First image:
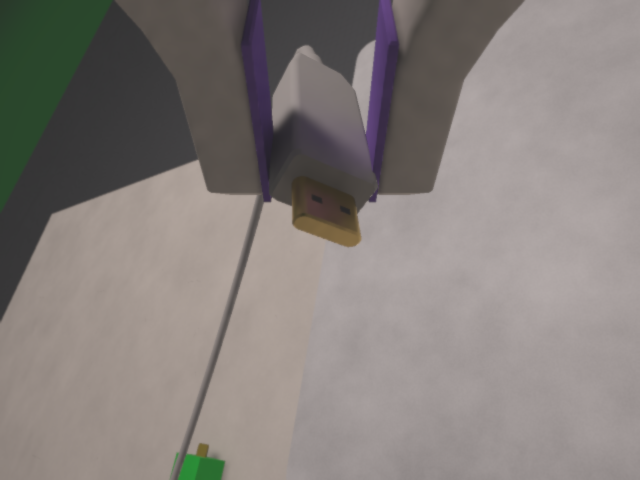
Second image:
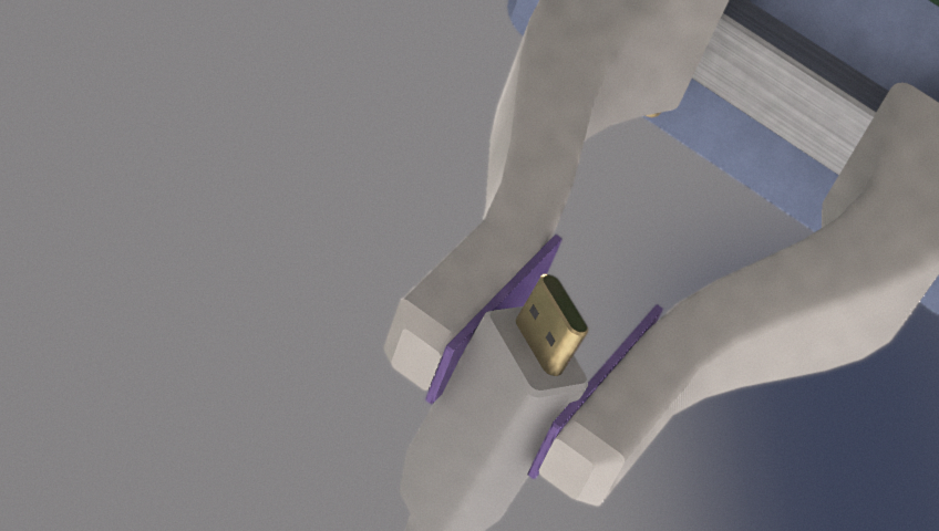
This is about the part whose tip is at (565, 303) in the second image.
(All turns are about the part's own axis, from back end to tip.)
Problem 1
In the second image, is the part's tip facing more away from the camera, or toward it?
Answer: Toward
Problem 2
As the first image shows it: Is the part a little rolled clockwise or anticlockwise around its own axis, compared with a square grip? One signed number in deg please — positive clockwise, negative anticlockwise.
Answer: 29
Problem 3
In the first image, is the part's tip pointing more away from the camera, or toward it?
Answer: Toward
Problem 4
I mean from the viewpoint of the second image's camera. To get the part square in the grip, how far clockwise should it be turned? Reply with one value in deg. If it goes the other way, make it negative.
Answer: -29
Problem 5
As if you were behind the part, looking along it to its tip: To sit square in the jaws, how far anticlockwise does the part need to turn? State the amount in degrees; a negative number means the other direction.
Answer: -29
